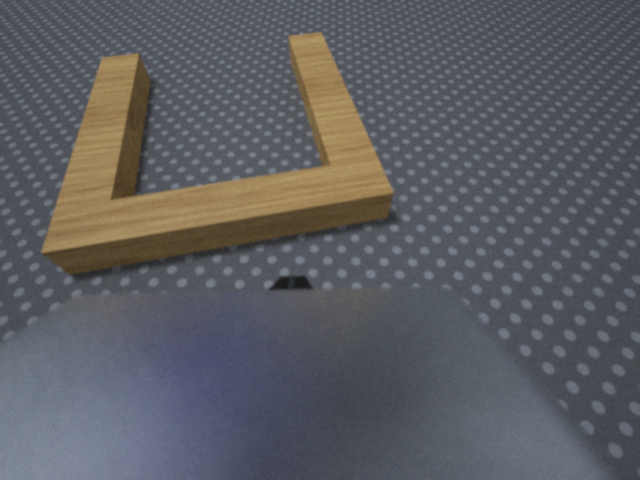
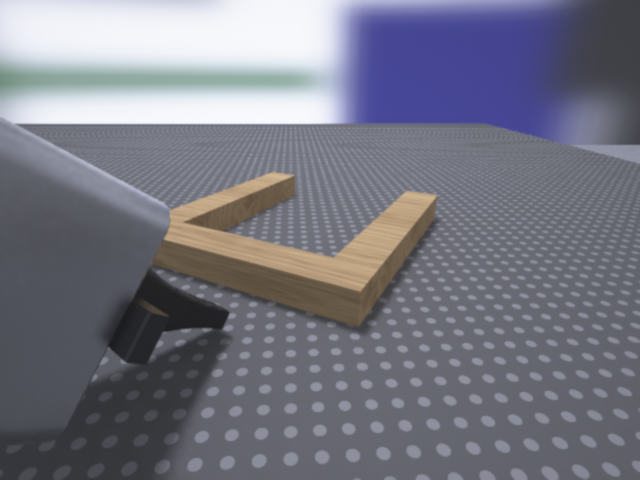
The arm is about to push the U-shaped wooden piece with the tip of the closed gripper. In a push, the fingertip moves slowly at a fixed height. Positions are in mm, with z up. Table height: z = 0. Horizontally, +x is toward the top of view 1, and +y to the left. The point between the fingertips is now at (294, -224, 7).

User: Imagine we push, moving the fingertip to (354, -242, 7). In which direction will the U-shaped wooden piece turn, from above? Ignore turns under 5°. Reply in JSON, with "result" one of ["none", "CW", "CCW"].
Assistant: {"result": "CCW"}

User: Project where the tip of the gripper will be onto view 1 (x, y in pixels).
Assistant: (334, 179)

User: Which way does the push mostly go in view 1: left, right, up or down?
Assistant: up

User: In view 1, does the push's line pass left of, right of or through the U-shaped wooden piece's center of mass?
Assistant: Right of it
